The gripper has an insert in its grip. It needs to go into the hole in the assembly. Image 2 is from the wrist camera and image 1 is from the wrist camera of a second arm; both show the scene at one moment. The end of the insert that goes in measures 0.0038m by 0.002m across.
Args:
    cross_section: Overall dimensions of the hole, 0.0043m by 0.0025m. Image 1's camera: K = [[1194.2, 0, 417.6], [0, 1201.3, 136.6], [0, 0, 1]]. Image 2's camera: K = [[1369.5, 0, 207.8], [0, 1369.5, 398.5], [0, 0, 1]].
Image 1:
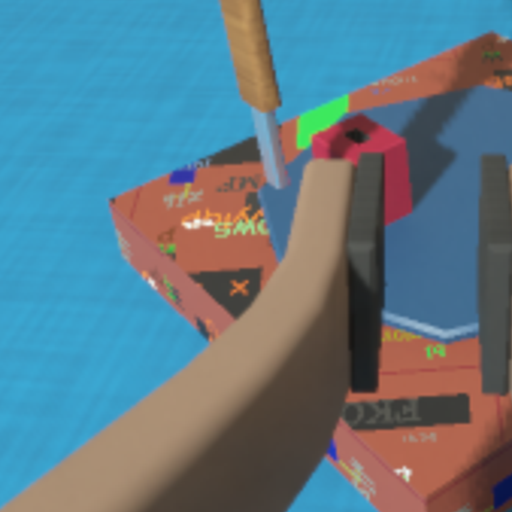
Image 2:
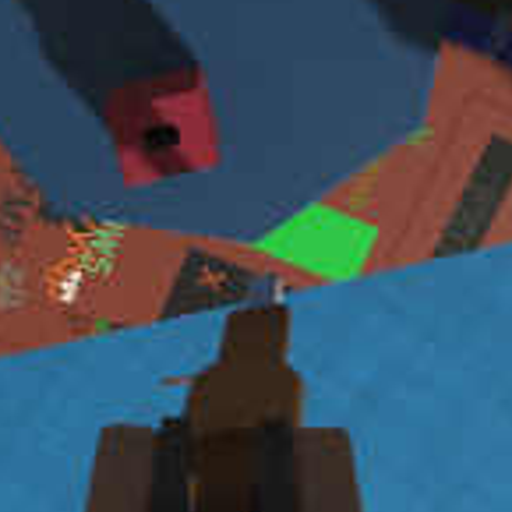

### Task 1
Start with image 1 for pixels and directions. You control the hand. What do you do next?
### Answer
Tilt the insert's tail end 2° to the right and 4° toward the viewer, pivoting on its tip. Roll it 2° anticlockwise, as seen from its tail end. Shift the insert 12.3 mm to the right and 16.8 mm away from the viewer. Then slide it straight in.
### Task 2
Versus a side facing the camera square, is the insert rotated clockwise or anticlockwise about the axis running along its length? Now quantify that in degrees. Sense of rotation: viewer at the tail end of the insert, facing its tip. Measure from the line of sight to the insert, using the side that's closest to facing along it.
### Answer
Hard to tell from this view: somewhere between 12° clockwise and 39° anticlockwise. I'd look again from closer, or from another side.
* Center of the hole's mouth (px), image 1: (357, 136)
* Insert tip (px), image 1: (278, 182)
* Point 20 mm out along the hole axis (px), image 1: (343, 17)
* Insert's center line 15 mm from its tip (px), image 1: (257, 84)
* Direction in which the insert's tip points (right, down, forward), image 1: [0.13, 0.87, 0.47]
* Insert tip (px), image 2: (266, 281)
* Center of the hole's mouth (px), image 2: (161, 137)
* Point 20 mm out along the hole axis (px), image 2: (150, 180)
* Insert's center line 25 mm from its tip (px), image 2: (251, 363)
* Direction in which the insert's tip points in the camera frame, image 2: [0.10, -0.42, 0.90]
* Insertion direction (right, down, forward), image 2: [0.03, -0.40, 0.92]
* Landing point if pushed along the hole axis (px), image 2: (265, 269)
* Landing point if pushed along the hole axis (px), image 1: (282, 209)
